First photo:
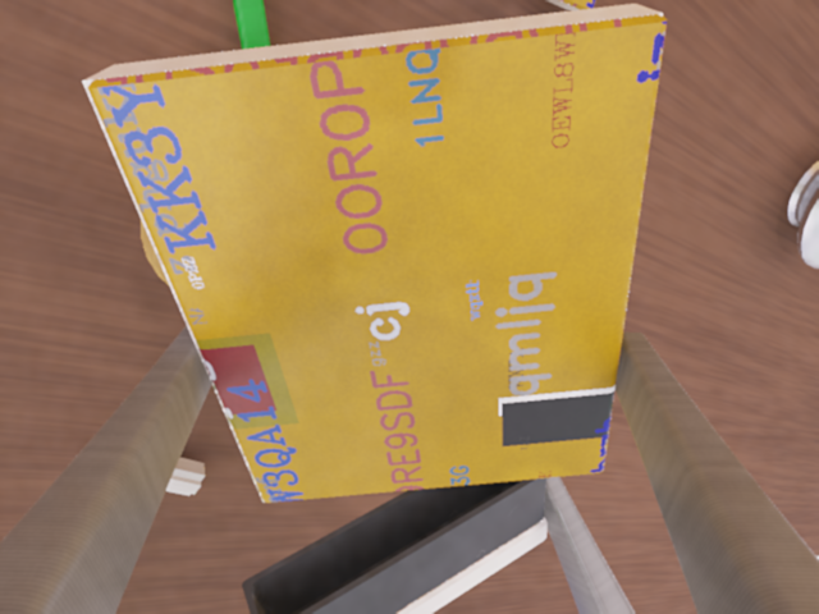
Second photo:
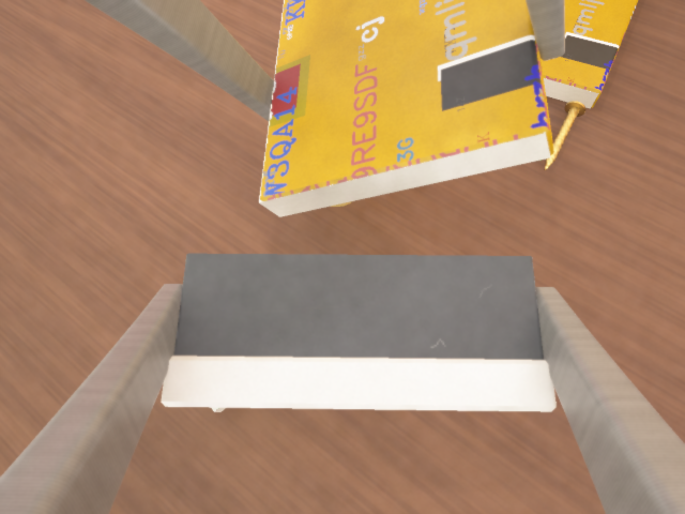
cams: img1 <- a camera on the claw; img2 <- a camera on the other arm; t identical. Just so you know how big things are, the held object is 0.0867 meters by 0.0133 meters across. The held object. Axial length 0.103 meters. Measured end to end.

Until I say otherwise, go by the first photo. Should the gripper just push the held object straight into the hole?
Not yet. Tilt the held object's tail end 3.6° closer to the camera, pivoting on its leading end. Roll it 27.5° counterclockwise, as seen from its tail end. Move the held object 9.9 mm left. Then slide it straight in.
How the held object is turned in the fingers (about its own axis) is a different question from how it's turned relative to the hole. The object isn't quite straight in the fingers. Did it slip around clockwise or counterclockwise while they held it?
It slipped around counterclockwise, 2.3 degrees.
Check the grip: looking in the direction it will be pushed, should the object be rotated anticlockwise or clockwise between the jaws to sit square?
It should be rotated clockwise between the jaws.
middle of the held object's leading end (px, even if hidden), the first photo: [430, 468]
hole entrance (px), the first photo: [403, 523]
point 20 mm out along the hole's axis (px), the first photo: [395, 483]
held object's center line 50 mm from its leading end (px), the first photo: [409, 314]
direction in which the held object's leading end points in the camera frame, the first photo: [0.10, 0.81, 0.57]
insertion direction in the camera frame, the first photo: [0.10, 0.78, 0.62]
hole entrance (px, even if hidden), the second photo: [358, 264]
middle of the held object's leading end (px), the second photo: [390, 182]
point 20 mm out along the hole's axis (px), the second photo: [358, 199]
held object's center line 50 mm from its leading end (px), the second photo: [391, 49]
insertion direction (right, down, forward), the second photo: [-0.01, 0.95, -0.31]
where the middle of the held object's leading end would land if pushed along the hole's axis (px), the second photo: [391, 260]
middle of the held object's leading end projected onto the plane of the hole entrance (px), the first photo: [437, 518]
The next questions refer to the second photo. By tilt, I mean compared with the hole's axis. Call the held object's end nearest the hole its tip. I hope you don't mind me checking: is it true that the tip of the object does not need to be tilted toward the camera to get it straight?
Yes
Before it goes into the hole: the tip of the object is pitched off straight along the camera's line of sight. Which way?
Toward the lens
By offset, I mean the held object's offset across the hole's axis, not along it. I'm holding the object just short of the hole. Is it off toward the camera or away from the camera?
It's off toward the camera.
